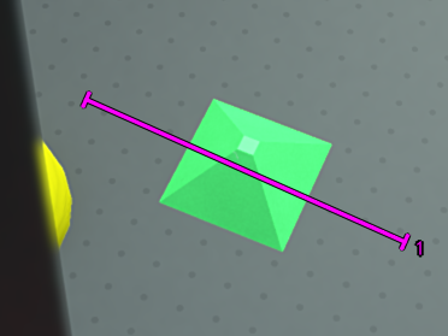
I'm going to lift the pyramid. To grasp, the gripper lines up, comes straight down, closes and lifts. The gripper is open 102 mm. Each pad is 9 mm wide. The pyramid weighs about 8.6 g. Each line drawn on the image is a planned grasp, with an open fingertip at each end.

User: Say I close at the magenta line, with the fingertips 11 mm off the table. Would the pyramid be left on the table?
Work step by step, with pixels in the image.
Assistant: Open fingertips: (86, 99) and (404, 241)
Way in: clear.
The fingers overlap it by 5 mm from their tips.
They meet a corner or a slope.
That's too steep for friction to hold.
Answer: Yes
